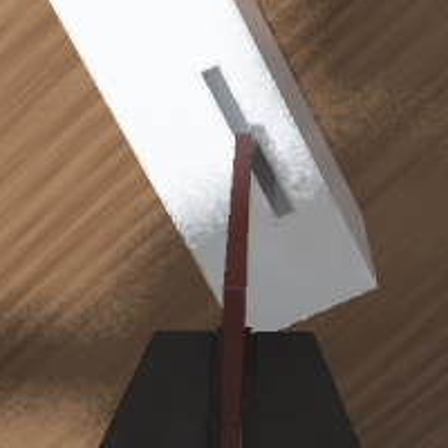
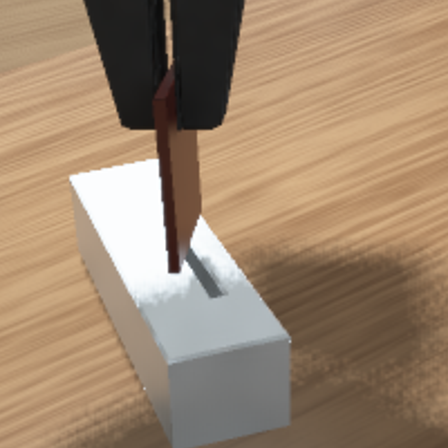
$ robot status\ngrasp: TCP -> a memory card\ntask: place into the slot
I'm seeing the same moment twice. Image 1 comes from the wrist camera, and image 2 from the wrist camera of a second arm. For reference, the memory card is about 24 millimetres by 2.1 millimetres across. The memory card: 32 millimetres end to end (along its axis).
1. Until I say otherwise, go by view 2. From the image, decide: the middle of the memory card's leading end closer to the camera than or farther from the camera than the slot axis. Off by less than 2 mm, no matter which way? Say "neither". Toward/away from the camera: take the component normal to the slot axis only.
closer

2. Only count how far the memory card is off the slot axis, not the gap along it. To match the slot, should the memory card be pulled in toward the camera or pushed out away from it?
Pushed out

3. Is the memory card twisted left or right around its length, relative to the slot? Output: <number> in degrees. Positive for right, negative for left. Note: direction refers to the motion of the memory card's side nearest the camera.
-27

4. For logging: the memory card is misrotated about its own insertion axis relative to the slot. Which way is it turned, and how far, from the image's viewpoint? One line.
clockwise 27 degrees
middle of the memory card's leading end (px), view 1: [241, 217]
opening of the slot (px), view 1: [248, 146]
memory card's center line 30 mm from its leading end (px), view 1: [231, 382]
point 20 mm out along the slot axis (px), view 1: [247, 225]
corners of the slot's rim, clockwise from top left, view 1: [200, 74], [217, 67], [293, 213], [277, 221]
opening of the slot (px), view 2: [197, 263]
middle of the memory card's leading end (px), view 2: [186, 240]
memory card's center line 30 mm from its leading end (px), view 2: [173, 83]
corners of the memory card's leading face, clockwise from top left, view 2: [191, 210], [202, 210], [180, 274], [168, 274]
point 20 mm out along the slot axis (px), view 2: [192, 168]
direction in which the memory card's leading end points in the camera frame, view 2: [0.14, 0.83, 0.55]
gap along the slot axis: 8.3 mm
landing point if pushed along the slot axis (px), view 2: [188, 279]
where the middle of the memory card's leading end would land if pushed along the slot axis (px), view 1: [242, 185]
